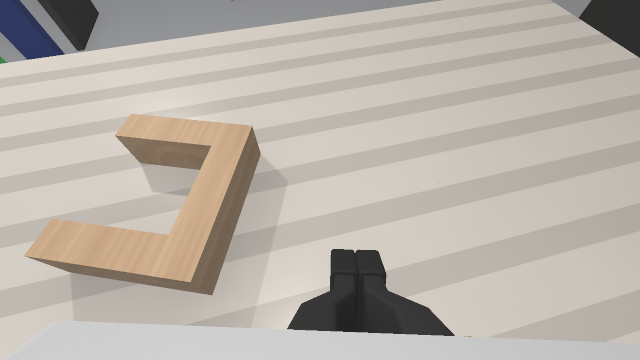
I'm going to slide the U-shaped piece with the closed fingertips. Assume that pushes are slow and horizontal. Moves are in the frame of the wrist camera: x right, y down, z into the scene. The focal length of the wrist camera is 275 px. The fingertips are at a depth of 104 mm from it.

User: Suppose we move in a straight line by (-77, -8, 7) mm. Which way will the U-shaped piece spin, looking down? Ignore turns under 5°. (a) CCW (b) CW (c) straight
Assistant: b

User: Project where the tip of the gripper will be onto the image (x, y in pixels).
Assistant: (158, 254)

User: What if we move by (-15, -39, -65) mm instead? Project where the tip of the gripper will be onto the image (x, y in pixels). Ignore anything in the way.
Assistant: (304, 168)

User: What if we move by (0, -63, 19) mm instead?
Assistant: (348, 122)
